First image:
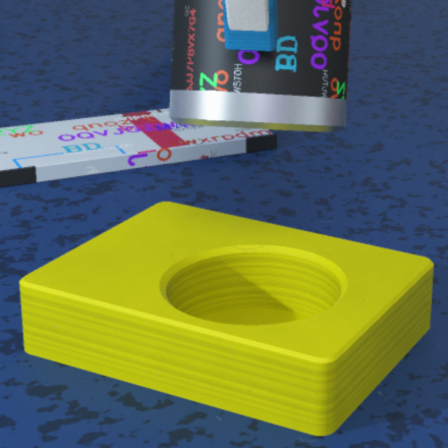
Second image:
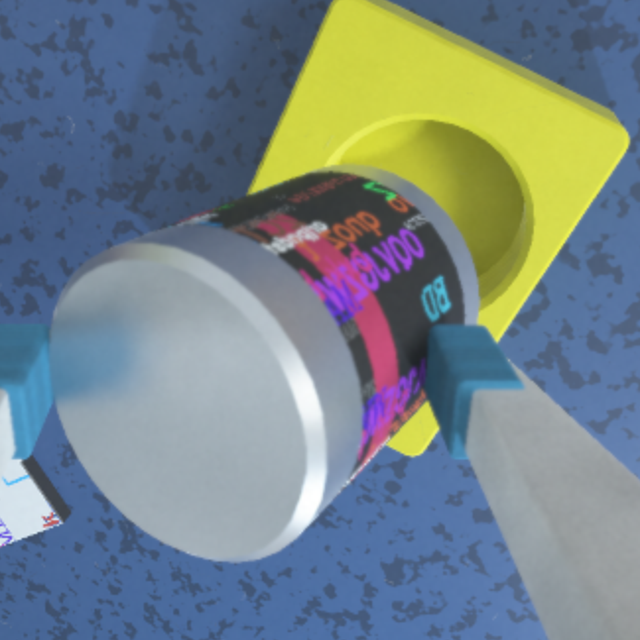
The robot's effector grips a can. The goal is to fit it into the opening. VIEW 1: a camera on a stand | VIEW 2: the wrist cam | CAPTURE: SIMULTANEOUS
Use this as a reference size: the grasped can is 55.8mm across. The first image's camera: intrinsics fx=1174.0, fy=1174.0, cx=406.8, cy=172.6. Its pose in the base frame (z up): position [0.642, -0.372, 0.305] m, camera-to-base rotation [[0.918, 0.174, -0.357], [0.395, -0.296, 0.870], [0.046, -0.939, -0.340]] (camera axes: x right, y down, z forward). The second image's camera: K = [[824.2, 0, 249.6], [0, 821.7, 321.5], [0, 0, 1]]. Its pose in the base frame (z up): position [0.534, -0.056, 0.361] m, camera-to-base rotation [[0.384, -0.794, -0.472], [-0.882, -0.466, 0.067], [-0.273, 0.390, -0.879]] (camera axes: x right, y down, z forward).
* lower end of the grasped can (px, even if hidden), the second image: [360, 286]
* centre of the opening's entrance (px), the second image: [417, 225]
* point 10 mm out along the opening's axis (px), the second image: [413, 236]
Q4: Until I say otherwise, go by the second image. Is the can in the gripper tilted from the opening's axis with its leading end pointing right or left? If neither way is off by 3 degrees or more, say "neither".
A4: right
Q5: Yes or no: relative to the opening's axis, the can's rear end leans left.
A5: yes
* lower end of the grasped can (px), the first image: [257, 127]
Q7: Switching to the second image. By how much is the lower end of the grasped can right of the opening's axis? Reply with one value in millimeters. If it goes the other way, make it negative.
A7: -7.7
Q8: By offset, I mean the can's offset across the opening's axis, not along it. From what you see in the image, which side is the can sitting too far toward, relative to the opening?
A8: The left
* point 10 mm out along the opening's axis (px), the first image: [254, 253]
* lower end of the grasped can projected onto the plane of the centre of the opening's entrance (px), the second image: [388, 222]
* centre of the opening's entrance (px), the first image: [254, 282]
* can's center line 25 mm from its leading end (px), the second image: [304, 323]
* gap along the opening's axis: 50.3 mm
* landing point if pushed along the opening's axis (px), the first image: [257, 271]
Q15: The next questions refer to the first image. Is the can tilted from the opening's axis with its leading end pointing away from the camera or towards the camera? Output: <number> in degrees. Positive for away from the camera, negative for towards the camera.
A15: -17.3
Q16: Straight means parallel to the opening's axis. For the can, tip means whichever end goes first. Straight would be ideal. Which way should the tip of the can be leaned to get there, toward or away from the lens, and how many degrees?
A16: Away from the lens, 17.3°
